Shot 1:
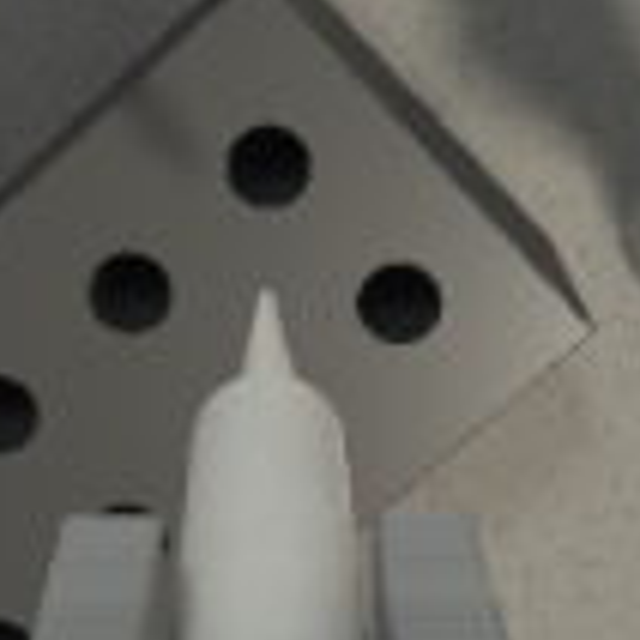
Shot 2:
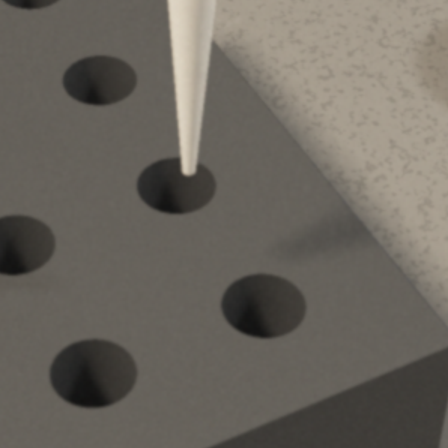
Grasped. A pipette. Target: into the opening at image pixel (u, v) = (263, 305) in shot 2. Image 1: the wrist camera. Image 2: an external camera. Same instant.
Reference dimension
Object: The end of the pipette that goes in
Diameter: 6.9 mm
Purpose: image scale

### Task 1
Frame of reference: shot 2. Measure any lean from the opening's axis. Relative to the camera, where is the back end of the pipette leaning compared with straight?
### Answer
Toward the camera
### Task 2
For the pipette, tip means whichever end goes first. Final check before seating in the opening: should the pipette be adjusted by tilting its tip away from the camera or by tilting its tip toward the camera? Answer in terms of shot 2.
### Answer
It should be adjusted by tilting its tip 2° toward the camera.
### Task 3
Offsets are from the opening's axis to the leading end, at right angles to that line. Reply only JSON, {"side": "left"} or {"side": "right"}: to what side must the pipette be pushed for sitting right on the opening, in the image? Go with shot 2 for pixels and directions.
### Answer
{"side": "right"}
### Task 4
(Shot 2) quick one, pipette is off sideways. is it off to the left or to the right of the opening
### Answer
to the left
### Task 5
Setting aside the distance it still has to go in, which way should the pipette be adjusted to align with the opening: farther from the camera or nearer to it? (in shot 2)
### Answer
Nearer
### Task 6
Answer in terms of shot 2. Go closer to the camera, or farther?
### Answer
Closer.
